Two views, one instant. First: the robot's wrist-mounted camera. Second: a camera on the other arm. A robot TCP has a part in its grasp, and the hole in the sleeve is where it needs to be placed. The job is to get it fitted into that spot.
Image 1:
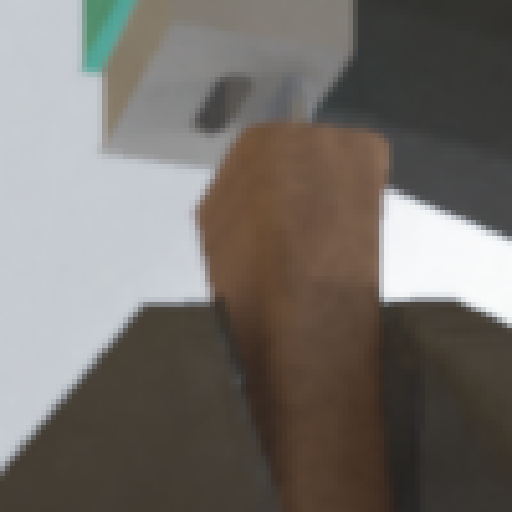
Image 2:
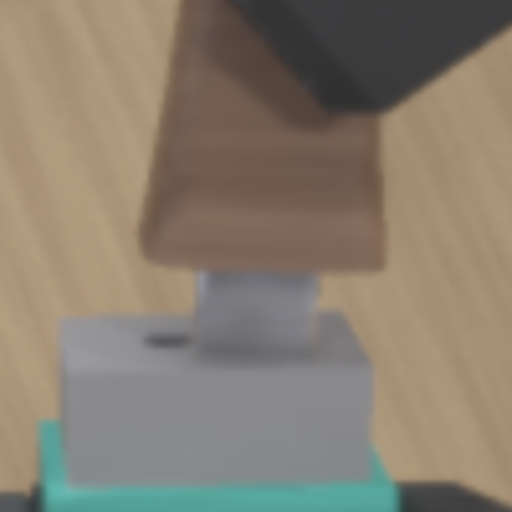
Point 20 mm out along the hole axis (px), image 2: (211, 44)
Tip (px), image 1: (283, 101)
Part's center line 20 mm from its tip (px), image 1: (299, 340)
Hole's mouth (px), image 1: (222, 105)
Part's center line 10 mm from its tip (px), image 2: (263, 203)
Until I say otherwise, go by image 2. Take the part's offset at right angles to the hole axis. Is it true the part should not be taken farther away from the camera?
No
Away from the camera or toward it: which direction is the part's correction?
Away from the camera.
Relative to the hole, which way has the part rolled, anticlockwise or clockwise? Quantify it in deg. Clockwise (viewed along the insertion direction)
0°
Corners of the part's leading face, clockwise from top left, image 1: (288, 72), (310, 75), (277, 129), (256, 126)
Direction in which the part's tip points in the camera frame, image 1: [-0.01, -0.86, 0.51]
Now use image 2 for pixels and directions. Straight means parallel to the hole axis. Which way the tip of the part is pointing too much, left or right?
It points too much to the left.
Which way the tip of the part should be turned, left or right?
It should be turned to the right.
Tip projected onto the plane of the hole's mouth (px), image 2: (252, 355)
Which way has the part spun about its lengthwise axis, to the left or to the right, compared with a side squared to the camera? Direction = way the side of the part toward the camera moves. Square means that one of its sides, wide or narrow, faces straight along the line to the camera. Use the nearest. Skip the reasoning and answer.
Right
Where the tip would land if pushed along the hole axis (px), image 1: (282, 97)
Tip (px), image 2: (252, 350)
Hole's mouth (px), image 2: (209, 340)
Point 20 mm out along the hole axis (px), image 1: (221, 347)
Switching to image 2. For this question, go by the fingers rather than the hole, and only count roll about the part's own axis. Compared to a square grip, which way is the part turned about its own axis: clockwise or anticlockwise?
Clockwise
